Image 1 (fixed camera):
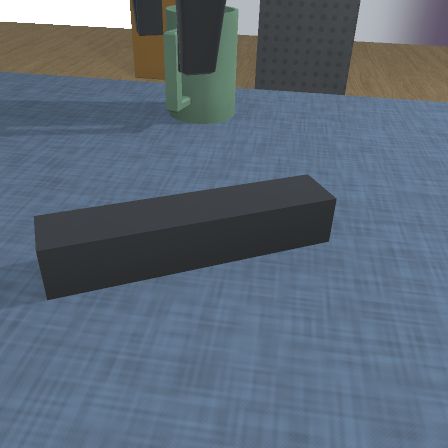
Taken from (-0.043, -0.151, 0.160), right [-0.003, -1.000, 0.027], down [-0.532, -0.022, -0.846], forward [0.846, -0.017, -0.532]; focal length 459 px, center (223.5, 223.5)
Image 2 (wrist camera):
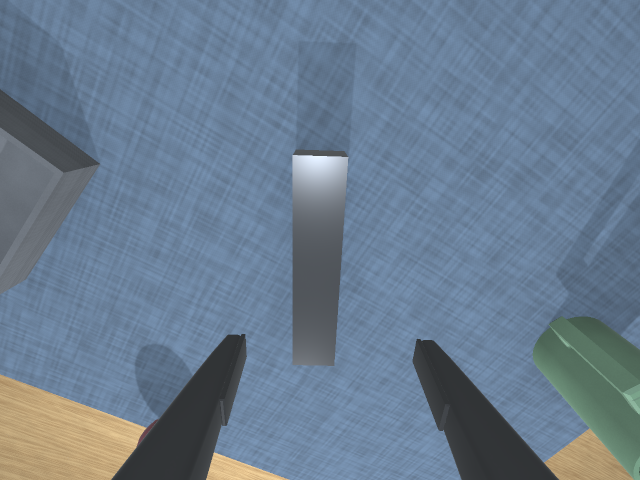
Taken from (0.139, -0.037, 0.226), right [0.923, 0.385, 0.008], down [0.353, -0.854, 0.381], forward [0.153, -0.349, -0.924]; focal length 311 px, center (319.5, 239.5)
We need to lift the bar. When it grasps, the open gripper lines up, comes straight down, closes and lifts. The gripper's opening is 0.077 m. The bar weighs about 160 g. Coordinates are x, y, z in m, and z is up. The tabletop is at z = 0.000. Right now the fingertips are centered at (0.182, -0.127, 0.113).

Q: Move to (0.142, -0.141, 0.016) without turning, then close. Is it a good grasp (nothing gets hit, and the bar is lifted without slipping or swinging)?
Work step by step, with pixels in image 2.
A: Open fingertips: (215, 251) and (319, 255)
Their height above the table: 0.016 m
Way in: a finger hits the bar at (321, 255).
Answer: No

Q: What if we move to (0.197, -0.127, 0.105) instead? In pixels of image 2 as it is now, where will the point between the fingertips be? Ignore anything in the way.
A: (357, 345)

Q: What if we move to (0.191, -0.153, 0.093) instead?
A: (324, 360)

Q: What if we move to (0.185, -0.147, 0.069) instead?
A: (319, 322)

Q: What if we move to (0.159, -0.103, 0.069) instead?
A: (305, 246)

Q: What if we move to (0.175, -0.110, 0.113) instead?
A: (330, 312)

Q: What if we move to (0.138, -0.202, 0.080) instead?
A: (215, 376)

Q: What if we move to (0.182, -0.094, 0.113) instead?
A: (361, 289)
